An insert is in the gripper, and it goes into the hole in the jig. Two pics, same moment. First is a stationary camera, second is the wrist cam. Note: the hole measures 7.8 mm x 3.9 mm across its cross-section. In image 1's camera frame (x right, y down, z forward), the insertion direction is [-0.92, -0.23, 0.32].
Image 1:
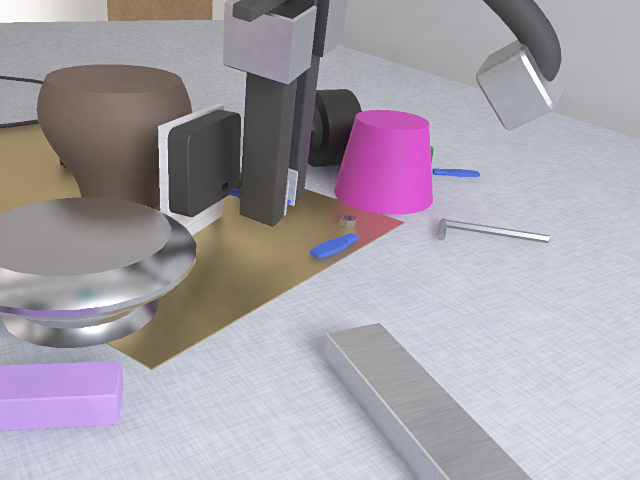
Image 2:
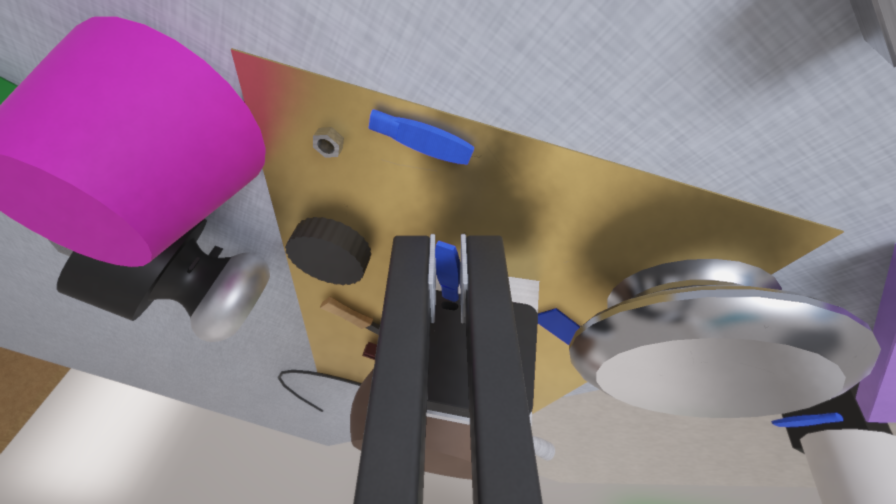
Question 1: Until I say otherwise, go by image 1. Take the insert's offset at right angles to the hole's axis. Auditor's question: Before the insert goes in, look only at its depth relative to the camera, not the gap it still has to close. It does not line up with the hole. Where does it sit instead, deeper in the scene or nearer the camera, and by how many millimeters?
Deeper in the scene, 0.7 mm
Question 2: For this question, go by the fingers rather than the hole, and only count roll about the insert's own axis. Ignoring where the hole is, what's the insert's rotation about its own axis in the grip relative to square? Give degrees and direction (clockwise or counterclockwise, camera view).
25° clockwise
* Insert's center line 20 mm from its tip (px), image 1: (262, 197)
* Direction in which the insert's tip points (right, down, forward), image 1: [-0.93, -0.19, 0.32]
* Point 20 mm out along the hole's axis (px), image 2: (448, 280)
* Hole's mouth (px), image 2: (449, 305)
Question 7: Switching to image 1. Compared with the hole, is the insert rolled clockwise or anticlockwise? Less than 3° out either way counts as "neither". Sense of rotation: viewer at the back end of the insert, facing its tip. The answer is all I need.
Clockwise
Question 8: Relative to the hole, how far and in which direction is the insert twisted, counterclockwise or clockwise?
It's twisted 14° clockwise.
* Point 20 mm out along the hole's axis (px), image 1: (255, 193)
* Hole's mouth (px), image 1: (224, 186)
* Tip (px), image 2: (450, 296)
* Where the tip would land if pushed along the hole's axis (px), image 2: (450, 301)
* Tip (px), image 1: (231, 191)
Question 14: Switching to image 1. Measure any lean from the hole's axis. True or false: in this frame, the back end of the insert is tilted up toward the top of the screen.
True
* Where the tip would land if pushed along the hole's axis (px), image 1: (224, 190)
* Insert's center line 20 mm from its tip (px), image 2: (448, 271)
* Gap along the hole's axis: 4.4 mm
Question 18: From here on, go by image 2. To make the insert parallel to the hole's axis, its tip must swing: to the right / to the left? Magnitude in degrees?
Left, 2°
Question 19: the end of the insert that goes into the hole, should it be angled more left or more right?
left
